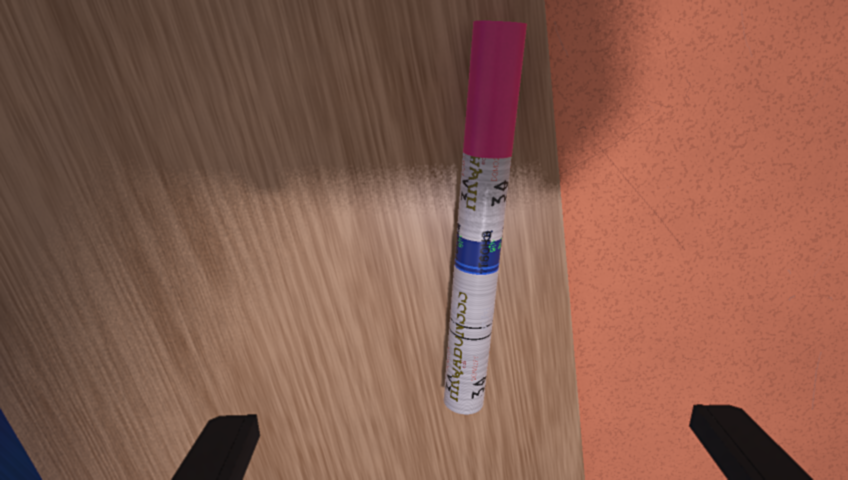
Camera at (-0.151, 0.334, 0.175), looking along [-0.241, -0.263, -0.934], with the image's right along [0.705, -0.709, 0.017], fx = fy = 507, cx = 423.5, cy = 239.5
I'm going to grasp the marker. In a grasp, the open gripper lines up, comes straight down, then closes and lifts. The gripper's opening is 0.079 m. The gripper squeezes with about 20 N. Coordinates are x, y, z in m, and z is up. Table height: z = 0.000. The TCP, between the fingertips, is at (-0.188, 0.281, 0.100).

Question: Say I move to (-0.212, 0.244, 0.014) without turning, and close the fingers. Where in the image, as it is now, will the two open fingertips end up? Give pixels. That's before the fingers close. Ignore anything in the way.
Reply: (365, 355) and (578, 351)

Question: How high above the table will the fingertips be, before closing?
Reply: 0.014 m

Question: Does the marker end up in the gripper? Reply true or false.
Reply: false

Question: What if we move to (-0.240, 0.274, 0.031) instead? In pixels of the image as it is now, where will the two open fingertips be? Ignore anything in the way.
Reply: (238, 382) and (472, 377)

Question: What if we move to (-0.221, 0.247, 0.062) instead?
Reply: (319, 464) and (595, 458)

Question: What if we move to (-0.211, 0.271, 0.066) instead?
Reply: (272, 405) and (573, 398)

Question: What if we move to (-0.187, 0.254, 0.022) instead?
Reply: (389, 306) and (620, 301)

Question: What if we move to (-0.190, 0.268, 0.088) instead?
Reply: (321, 424) and (692, 416)

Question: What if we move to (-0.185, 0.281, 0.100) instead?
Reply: (272, 411) and (707, 402)
